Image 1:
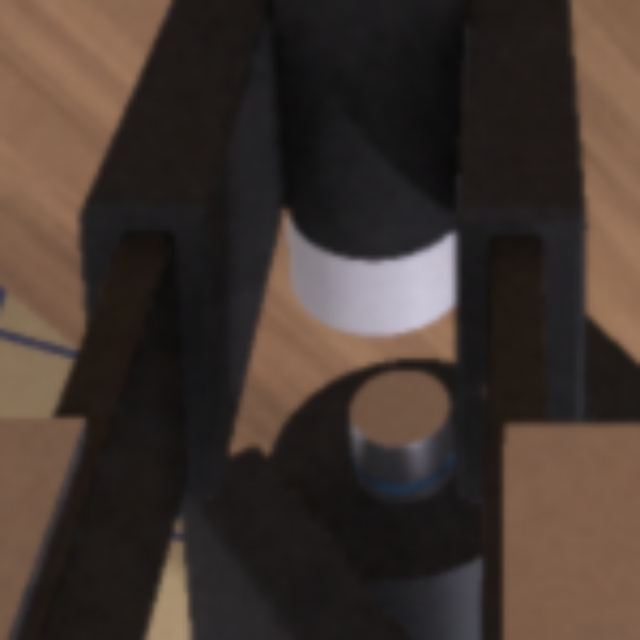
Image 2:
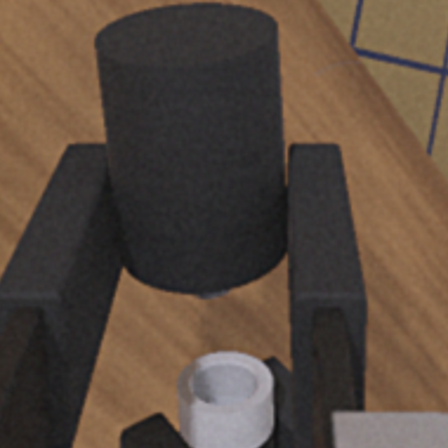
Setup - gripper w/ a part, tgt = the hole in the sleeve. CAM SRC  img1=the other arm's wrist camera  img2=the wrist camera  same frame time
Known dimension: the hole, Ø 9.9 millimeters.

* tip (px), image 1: (400, 407)
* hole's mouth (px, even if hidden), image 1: (380, 269)
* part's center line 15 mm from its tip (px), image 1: (412, 530)
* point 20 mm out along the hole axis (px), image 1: (386, 446)
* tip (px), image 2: (208, 281)
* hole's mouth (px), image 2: (224, 381)
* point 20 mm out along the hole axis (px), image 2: (220, 265)
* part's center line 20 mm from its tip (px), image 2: (197, 160)
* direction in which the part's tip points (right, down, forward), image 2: [0.06, 0.94, 0.33]
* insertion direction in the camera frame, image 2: [0.03, 0.96, 0.29]
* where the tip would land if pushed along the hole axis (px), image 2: (212, 379)
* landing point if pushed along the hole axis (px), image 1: (395, 256)
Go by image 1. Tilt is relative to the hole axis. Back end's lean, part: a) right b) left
a
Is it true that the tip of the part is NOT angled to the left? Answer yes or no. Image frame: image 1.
no
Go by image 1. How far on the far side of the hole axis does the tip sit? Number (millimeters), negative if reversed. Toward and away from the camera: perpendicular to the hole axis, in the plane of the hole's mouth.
1.5
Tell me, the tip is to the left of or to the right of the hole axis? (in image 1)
right
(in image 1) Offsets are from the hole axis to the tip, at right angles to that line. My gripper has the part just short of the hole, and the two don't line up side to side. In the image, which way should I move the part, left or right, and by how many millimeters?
Left, 1.3 mm
